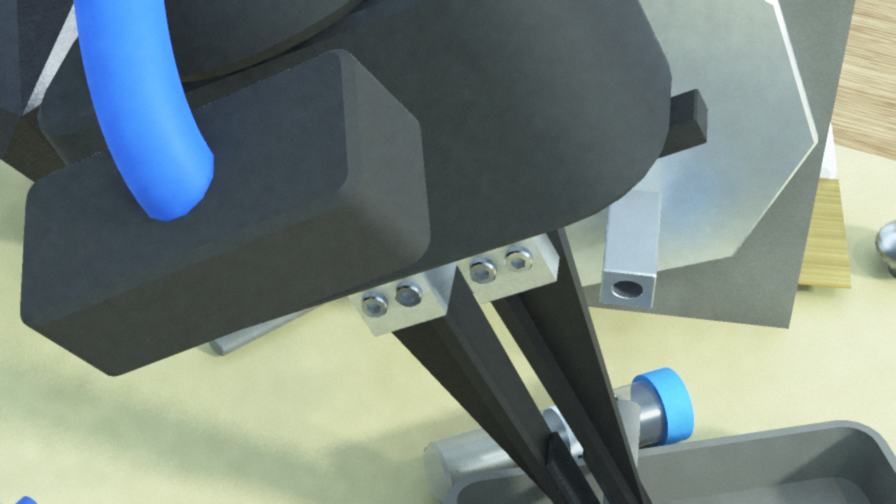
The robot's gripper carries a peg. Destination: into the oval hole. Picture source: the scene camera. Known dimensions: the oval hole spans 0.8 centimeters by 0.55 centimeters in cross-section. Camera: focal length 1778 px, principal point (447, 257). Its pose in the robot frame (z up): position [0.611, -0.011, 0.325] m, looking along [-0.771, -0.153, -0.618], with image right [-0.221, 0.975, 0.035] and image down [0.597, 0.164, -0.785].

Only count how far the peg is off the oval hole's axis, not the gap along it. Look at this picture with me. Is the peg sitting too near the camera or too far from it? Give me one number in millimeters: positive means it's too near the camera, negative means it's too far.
-16.6 mm

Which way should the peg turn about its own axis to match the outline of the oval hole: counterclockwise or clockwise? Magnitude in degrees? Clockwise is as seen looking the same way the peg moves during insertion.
counterclockwise, 0.7 deg

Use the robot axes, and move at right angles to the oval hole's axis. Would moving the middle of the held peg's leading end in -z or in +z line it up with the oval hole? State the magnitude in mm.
+z, 16.5 mm

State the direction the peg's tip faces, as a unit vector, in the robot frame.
[-1.00, -0.09, 0.00]

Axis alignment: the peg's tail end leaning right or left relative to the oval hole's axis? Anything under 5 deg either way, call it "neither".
neither

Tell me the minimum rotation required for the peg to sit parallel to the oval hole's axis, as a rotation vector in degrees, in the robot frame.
[0, 0, 0]
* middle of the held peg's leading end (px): (626, 406)
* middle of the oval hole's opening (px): (627, 289)
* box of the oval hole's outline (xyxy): [611, 281, 643, 298]
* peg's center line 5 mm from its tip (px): (625, 420)
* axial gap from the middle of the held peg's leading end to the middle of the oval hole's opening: 25.6 mm
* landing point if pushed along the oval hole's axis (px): (631, 339)
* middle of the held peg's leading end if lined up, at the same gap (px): (622, 355)
